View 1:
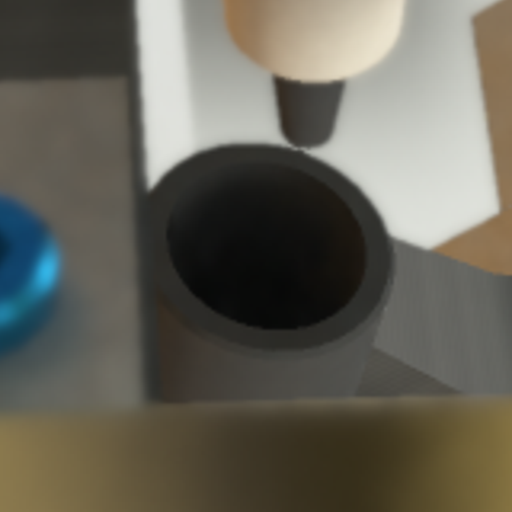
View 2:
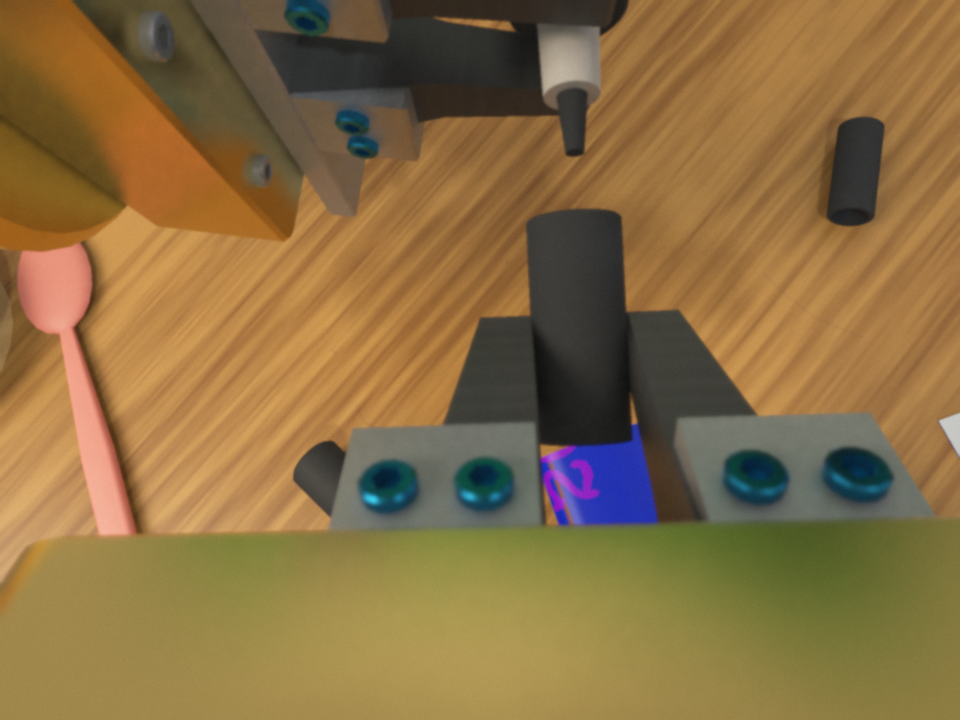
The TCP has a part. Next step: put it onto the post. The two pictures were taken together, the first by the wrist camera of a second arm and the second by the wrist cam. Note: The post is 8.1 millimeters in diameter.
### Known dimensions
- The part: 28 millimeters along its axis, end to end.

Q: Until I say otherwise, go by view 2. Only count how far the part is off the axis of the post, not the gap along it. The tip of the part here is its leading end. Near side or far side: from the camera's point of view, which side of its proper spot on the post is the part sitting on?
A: Far side
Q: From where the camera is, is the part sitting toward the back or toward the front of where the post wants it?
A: back
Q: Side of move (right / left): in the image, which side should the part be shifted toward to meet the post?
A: Right
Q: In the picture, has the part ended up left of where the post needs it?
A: Yes
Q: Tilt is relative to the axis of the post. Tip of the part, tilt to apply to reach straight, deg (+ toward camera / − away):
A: -8°
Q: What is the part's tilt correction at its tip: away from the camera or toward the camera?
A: The tip needs 8° away from the camera.
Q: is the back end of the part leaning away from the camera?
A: yes
